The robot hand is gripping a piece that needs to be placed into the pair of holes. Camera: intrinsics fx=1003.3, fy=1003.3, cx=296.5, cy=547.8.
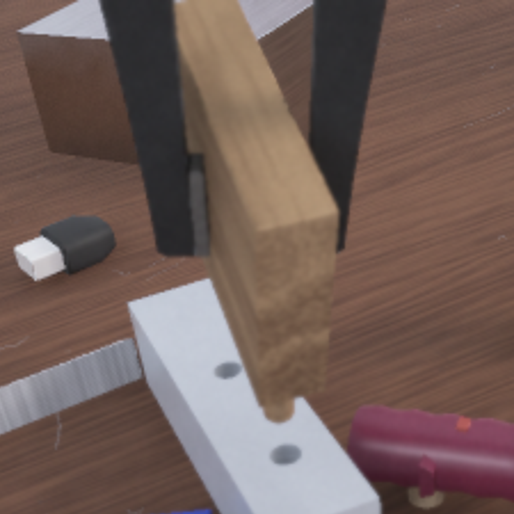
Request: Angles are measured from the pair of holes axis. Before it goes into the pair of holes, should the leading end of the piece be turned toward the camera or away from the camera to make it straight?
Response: toward

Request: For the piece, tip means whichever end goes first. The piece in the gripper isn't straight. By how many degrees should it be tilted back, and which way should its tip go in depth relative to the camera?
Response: 20°, tip toward the camera

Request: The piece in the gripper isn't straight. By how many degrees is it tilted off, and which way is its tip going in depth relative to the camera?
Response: 20°, tip away from the camera

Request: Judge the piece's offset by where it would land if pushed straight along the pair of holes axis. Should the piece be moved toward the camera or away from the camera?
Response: away from the camera

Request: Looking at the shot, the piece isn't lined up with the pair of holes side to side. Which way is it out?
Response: Right

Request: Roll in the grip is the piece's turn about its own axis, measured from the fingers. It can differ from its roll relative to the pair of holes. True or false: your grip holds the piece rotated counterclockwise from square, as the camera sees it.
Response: True

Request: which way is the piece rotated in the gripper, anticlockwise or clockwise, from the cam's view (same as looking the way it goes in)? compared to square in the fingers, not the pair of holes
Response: anticlockwise

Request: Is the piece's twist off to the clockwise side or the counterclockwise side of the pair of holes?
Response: clockwise

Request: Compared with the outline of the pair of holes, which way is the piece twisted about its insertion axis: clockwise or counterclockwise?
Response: It's twisted clockwise.

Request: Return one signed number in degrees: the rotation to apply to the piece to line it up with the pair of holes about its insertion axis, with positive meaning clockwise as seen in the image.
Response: -5

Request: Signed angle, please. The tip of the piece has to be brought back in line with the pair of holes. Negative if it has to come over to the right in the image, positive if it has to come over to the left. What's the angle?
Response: -5°
